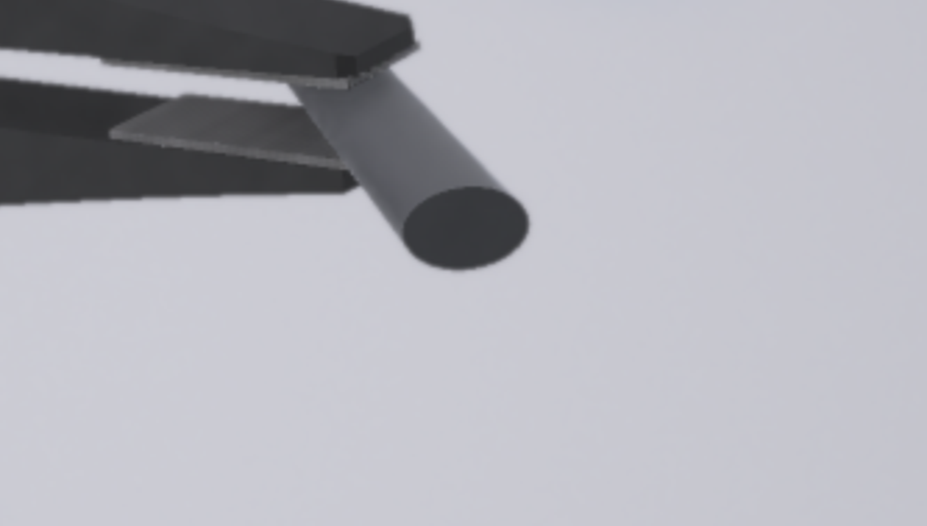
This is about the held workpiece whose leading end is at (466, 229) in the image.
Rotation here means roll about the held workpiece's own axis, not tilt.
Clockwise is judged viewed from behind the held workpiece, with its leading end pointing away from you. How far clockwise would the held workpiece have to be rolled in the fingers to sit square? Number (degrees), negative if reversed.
+6
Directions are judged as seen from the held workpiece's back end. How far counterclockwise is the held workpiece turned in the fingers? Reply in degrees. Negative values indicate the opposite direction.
+6
